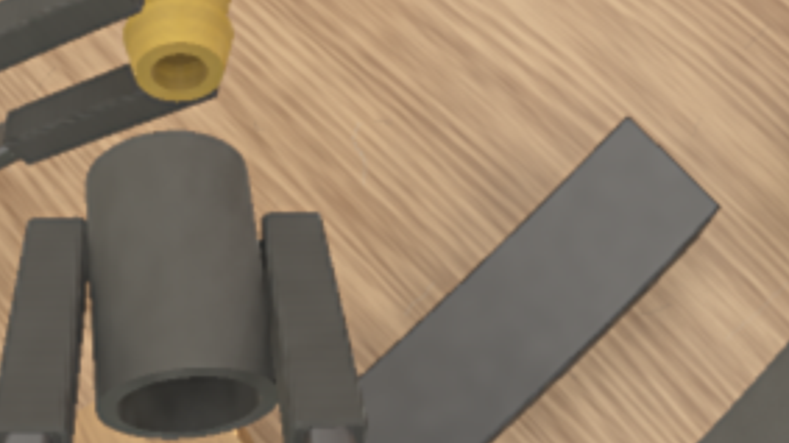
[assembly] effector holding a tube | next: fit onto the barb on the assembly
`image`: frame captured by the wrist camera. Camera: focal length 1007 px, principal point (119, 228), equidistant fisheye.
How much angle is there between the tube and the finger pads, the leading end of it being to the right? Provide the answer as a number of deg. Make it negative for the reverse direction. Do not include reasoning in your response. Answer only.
-4
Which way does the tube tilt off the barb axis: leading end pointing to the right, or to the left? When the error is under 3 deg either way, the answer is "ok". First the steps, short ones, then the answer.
Leading end at (166, 179)
30 mm back along its center line: (186, 390)
If it were straight, that would be at (170, 391)
The difference has a component of 16.7 px to the right
At about 8.63 px/mm, that's 16.7 / 8.63 = 1.9 mm
Its tail end leans asin(1.9 / 30) = 4° that way, so its leading end points to the left
Final answer: left
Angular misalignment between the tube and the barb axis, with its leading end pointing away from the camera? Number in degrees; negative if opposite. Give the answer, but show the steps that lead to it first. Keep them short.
If it were straight, the tube would be seen about 55° from end-on
It's seen about 55° from end-on
Its tail end leans 55 - 55 = 0°
Final answer: 0
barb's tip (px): (179, 72)
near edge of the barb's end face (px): (178, 42)
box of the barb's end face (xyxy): [134, 42, 224, 100]
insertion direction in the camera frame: [0.01, -0.85, 0.53]
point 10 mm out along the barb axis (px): (181, 128)
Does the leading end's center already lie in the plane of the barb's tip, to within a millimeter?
no
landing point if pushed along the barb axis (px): (164, 72)
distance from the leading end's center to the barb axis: 2.1 mm
